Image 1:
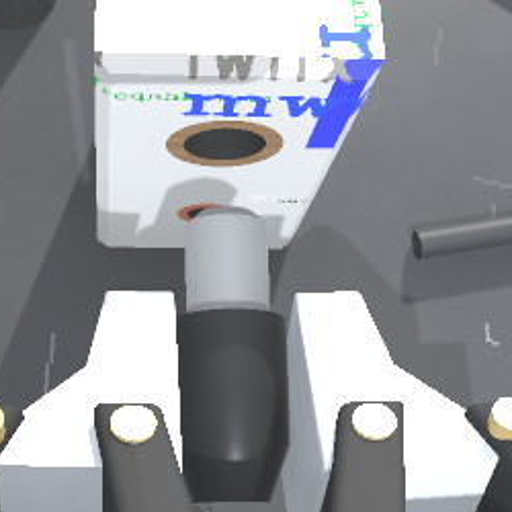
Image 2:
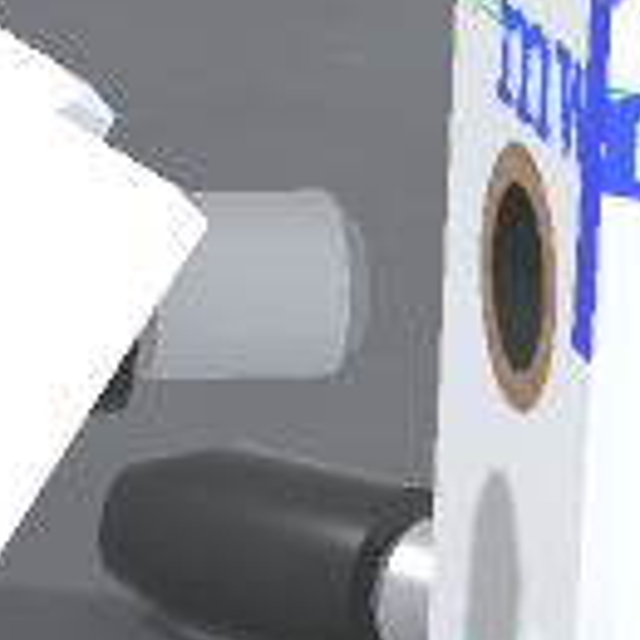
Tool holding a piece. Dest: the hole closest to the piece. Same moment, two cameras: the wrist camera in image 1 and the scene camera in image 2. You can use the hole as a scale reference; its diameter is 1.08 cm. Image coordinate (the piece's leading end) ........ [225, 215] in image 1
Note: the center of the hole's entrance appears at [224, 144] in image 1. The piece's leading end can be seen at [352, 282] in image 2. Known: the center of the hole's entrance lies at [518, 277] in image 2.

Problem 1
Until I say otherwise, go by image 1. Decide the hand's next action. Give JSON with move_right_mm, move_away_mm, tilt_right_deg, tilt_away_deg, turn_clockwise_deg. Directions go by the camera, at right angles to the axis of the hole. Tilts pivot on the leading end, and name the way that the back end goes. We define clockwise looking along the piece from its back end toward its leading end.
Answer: {"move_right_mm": 0.1, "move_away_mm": -0.1, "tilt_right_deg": 0, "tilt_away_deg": 0, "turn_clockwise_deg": 0}
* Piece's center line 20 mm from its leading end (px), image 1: [229, 370]
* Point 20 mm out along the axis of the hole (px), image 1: [228, 292]
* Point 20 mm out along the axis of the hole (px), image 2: [176, 284]
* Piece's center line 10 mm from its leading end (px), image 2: [180, 285]
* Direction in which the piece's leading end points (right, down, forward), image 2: [0.94, -0.08, 0.33]
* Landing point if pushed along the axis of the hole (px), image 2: [517, 278]
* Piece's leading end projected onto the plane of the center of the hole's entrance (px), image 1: [224, 144]
